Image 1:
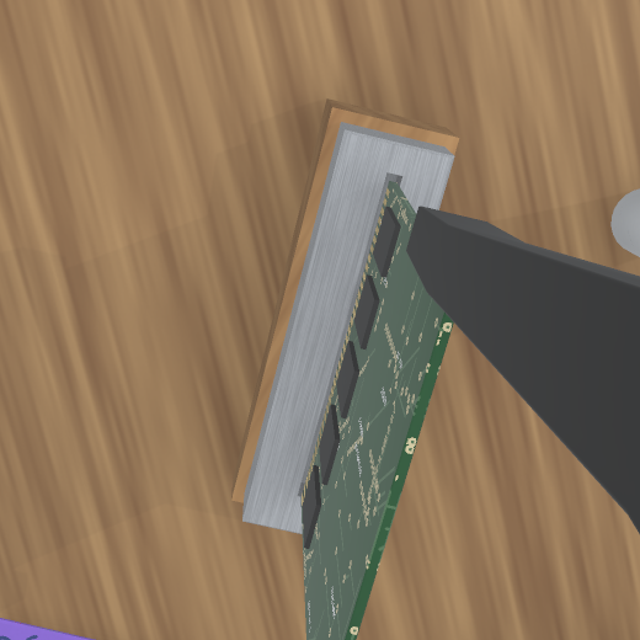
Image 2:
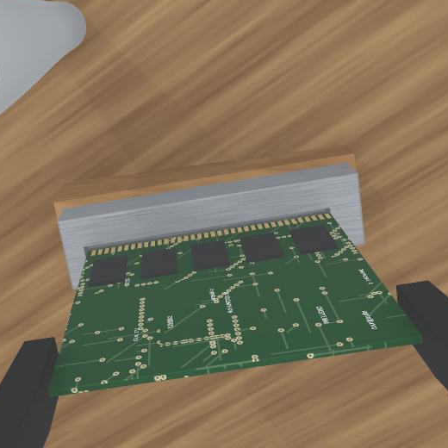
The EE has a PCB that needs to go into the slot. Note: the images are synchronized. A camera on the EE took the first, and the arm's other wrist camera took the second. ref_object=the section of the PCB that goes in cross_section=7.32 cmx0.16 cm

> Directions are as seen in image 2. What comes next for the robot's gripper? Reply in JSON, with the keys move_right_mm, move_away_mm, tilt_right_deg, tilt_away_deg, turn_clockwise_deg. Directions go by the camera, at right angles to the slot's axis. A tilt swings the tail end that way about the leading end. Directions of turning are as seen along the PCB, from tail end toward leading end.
{"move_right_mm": -0.5, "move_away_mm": -0.2, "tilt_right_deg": 0, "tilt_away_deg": 0, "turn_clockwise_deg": 0}

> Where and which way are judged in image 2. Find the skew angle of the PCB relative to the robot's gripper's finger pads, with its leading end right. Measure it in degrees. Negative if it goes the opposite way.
0.0
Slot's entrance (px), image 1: (347, 343)
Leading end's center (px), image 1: (346, 347)
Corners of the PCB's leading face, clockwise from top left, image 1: (387, 187), (394, 189), (309, 493), (302, 492)
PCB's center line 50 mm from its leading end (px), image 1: (370, 474)
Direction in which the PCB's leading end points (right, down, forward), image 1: [0.01, -0.24, 0.97]
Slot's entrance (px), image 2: (206, 232)
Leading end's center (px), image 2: (208, 234)
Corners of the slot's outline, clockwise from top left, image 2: (83, 246), (329, 207), (331, 218), (85, 256)
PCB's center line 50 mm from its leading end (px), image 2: (224, 323)
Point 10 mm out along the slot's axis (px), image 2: (208, 246)
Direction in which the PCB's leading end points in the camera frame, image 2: [0.01, -0.24, 0.97]
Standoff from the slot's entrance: 1 mm
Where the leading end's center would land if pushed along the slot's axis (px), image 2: (207, 232)
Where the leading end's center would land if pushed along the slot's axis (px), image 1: (346, 345)

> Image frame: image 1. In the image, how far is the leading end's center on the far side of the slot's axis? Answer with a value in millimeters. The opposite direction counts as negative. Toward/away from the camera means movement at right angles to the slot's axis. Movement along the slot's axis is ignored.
0

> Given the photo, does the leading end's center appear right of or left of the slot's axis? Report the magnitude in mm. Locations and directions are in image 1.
0 mm
